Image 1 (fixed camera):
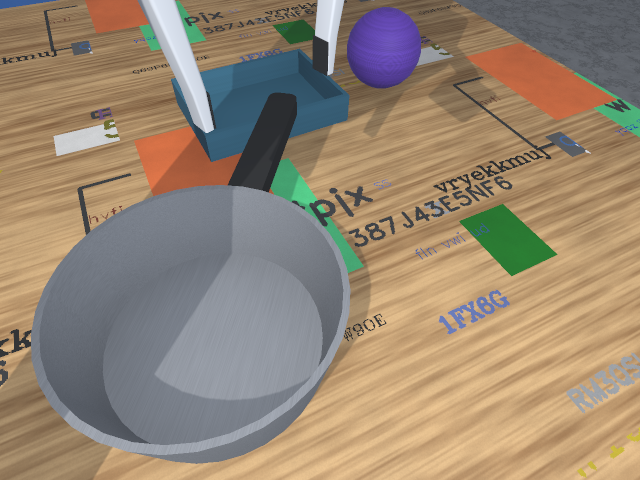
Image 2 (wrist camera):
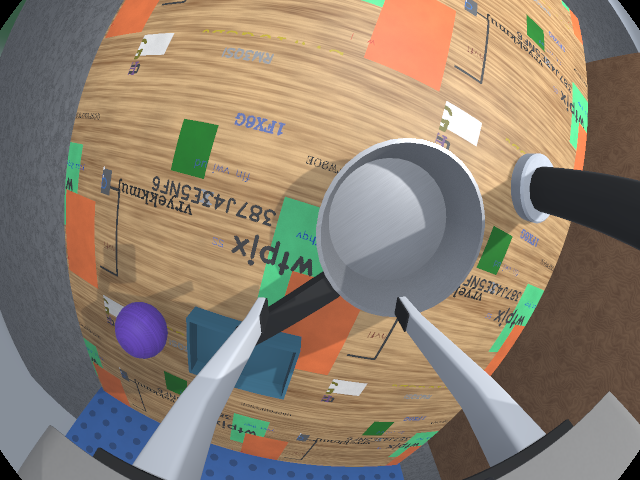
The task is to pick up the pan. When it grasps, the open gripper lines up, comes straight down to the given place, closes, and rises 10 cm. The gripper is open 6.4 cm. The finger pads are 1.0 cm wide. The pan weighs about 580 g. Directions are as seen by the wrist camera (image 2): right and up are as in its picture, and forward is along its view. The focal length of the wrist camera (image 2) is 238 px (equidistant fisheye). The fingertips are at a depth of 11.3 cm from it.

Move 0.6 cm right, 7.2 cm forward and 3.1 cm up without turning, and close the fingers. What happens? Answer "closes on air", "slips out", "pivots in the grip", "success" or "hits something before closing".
pivots in the grip
